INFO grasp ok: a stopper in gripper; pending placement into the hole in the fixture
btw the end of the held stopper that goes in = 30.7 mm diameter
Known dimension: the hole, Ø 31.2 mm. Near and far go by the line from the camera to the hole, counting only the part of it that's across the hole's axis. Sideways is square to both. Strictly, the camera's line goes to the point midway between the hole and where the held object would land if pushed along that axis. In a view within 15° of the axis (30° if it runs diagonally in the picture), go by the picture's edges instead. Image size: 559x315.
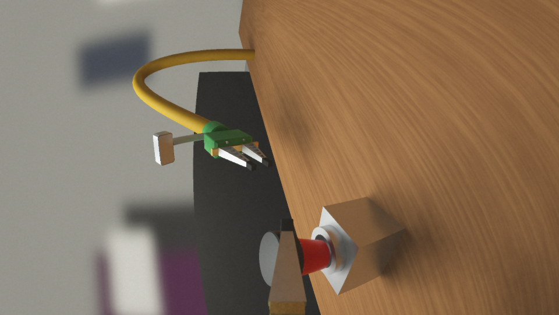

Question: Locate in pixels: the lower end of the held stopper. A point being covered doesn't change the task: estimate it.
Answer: (320, 254)

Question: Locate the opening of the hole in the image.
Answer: (322, 251)

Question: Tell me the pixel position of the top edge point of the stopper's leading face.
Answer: (317, 240)

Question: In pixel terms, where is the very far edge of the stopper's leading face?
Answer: (311, 256)

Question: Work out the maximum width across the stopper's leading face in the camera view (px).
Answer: 29 px

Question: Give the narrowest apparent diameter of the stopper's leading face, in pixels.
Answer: 18 px

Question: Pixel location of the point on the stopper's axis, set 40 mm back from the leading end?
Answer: (276, 258)

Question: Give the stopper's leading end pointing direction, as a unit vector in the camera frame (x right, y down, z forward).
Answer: [0.90, 0.15, 0.41]

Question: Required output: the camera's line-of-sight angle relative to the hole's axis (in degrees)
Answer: 64°

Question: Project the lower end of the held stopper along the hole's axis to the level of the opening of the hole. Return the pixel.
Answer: (326, 253)

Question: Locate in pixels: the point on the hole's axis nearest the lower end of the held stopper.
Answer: (316, 252)

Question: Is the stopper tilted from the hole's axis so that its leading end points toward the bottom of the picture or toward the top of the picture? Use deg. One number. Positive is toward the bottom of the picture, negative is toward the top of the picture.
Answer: 7

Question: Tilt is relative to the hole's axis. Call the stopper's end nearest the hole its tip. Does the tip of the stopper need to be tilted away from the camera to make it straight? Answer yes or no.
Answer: no

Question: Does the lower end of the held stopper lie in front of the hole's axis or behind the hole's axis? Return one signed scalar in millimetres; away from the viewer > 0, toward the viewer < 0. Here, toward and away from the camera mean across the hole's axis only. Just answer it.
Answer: -6.0

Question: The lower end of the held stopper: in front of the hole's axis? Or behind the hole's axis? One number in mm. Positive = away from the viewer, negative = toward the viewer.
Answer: -6.0

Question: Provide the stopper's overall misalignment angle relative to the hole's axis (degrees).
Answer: 15°
